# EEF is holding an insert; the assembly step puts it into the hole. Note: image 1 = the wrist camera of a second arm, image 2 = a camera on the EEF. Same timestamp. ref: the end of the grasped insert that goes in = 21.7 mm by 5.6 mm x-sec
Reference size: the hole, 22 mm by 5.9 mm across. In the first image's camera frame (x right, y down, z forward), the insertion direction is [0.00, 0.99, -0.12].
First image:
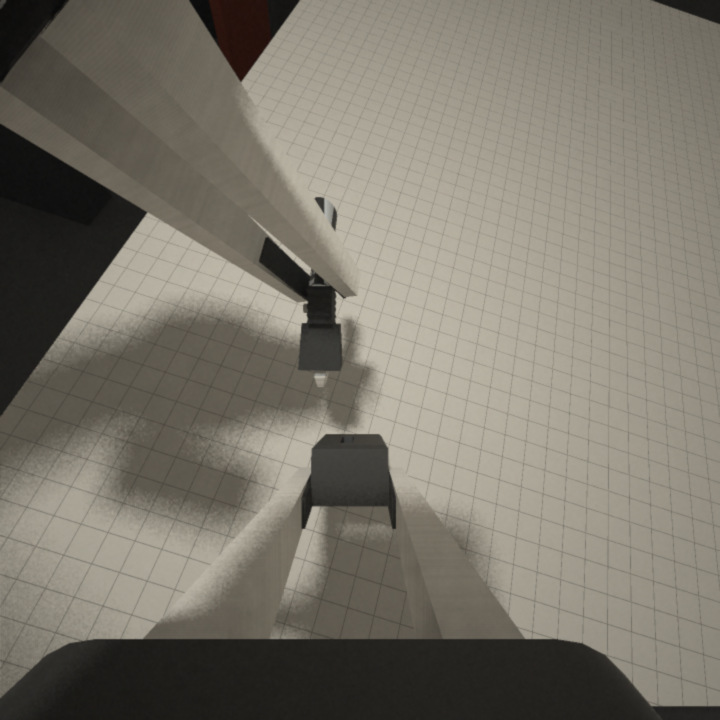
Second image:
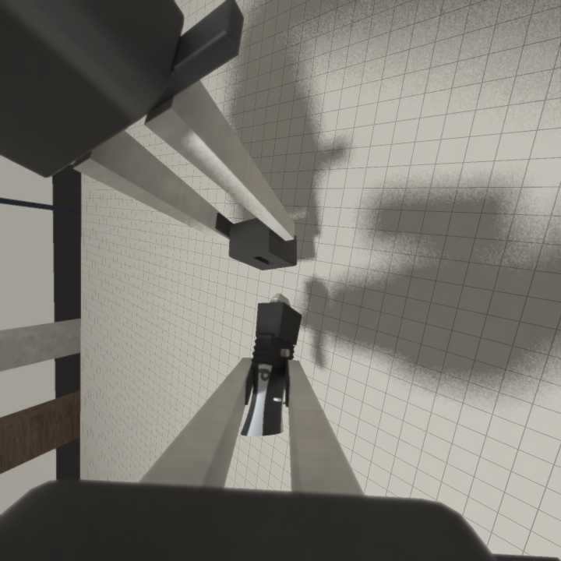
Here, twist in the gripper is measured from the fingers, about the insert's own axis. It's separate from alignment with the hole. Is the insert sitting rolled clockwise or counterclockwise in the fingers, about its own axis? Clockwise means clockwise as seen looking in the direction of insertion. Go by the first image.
Counterclockwise
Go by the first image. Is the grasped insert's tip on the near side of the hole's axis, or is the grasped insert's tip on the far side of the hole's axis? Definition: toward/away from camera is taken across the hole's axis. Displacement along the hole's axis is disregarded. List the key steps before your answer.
The first image: tip at (322, 384), hole at (347, 439)
The second image: tip at (282, 296), hole at (264, 260)
Let g be the gap along the axis, d the offset away from the first image's camera, and s the offset to the right in the first image
s ≈ -12.6 mm
In the first image it looks 26.7 mm out along the axis: 0.99 g + 0.13 d + 0.01 s = 26.7
In the second image it looks 12.8 mm across the axis (right is positive): 0.6 d - 0.8 s = 12.8
Solving: g = 26.5 mm, d = 4.5 mm
Answer: Far side
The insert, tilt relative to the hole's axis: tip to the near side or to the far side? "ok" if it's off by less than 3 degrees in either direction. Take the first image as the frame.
Far side
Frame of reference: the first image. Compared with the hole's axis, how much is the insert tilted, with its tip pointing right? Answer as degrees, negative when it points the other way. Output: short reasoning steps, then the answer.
Tip at (322, 384)
50 mm back along its center line: (323, 282)
If it were straight, that would be at (323, 287)
The difference has a component of 0.6 px right
At about 2.02 px/mm, that's 0.6 / 2.02 = 0.3 mm
Its rear end leans asin(0.3 / 50) = 0° that way
Answer: 0
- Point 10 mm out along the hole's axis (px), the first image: (347, 418)
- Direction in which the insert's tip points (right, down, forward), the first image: [-0.02, 0.99, 0.12]
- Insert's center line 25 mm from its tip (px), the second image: (277, 332)
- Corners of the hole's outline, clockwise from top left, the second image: (252, 257), (259, 256), (275, 264), (268, 265)
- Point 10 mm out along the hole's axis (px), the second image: (264, 274)
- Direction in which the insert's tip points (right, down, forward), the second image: [0.13, -0.91, 0.39]
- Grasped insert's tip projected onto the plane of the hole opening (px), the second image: (282, 259)
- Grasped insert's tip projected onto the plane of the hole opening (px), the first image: (321, 438)
